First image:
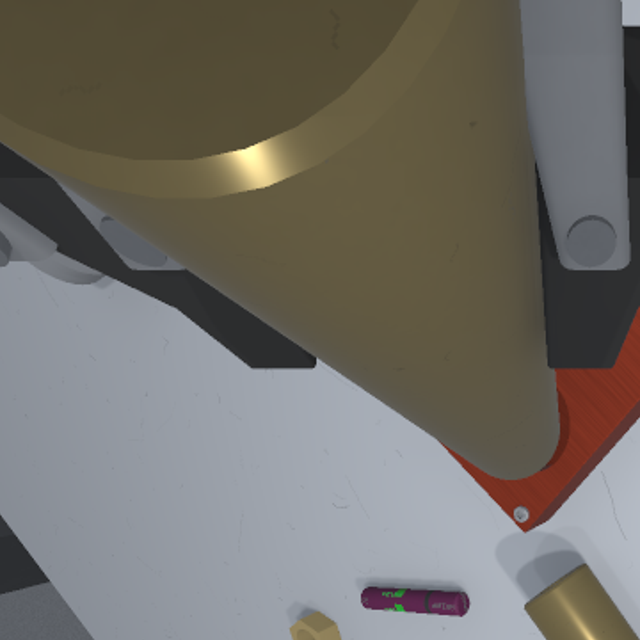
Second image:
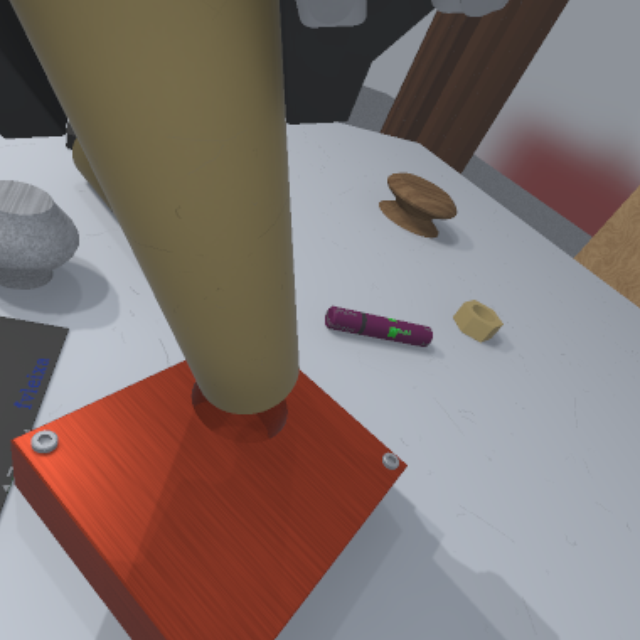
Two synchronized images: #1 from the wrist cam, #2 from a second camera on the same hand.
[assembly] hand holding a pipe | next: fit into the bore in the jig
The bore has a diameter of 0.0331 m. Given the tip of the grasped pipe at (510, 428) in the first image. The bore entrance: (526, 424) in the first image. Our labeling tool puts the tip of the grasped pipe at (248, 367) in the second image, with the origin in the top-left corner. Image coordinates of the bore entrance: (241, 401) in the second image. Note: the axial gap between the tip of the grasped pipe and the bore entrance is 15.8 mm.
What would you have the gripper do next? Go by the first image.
Tilt the pipe's rear end 13° down in the image and 25° away from the camera, pivoting on its tip. Shift the pipe 1 mm up in the image and 2 mm away from the camera. Then push it straight in.
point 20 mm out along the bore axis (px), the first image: (496, 427)
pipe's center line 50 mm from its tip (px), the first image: (480, 378)
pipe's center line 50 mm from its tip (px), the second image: (218, 251)
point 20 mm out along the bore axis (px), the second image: (259, 360)
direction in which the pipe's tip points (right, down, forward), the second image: [0.02, 0.52, 0.85]
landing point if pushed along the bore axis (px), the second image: (234, 398)
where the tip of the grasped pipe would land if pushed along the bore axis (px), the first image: (532, 425)
